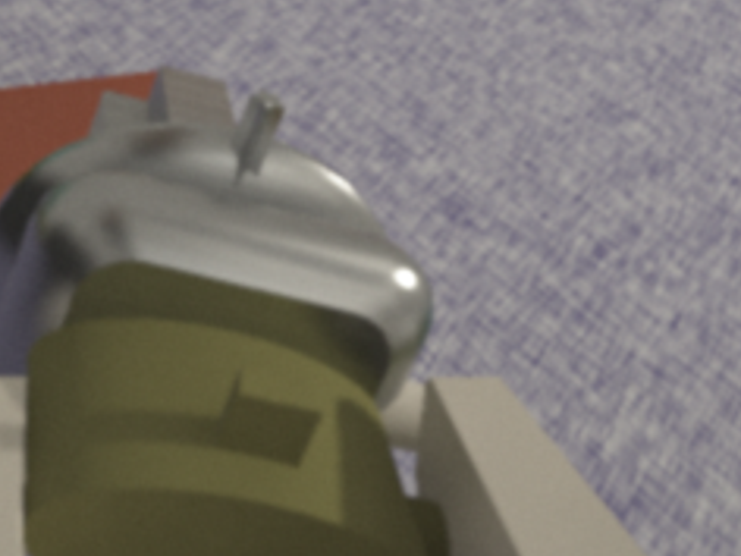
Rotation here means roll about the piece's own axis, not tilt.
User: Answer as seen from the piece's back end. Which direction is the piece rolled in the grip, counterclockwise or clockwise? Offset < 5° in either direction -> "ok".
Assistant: clockwise

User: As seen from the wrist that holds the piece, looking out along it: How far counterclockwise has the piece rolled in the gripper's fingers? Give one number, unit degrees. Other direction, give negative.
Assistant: -16

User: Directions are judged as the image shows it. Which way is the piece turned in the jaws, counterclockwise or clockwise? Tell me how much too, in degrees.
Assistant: 16° clockwise

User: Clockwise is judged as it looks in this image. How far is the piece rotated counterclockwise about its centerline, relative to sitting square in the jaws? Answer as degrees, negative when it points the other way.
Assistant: -16
